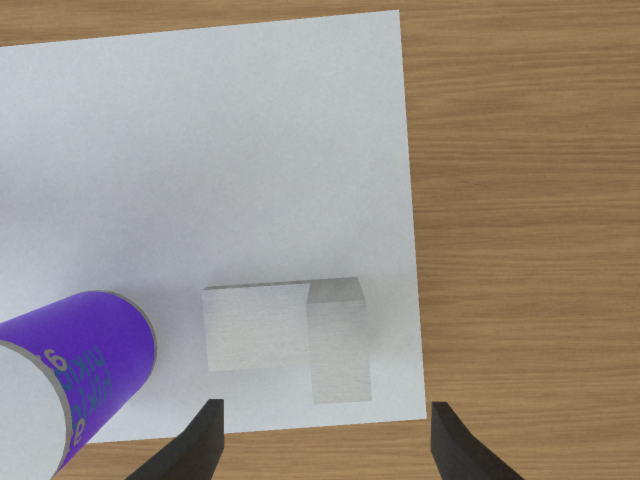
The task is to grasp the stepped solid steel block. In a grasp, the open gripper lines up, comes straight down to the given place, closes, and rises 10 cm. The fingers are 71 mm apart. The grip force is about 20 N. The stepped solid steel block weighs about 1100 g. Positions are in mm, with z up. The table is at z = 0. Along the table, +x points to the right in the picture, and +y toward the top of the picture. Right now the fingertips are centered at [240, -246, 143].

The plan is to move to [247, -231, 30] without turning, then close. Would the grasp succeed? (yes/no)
yes
